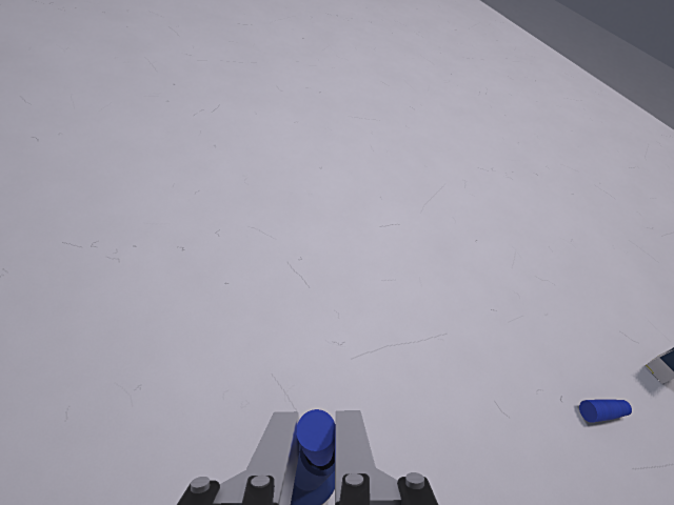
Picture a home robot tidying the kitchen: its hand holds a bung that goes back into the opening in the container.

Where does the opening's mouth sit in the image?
[321, 451]
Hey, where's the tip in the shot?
[320, 452]
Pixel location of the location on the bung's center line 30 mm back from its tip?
[316, 430]
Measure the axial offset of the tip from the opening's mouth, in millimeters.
2.3 mm
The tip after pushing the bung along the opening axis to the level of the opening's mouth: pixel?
[319, 454]
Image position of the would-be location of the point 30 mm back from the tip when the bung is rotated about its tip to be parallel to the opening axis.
[336, 430]
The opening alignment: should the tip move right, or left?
Right
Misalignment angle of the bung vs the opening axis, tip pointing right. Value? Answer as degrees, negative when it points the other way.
13
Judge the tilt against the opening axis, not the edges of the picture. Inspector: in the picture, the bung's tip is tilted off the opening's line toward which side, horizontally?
Right
